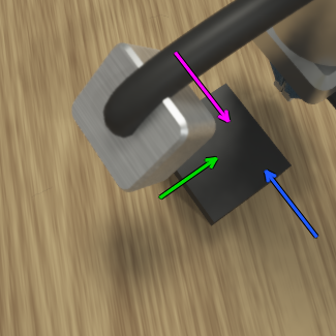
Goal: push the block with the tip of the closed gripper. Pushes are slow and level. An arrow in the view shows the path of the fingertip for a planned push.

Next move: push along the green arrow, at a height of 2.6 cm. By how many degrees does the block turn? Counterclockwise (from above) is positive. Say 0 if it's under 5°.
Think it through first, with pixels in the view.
The push goes from (160, 197) to (215, 158).
In the view, it goes mostly right.
The center of mass is at (218, 157).
The push's line passes through the center of mass.
Pushing right, through the center of mass, slides it with almost no turn.
Answer: 0
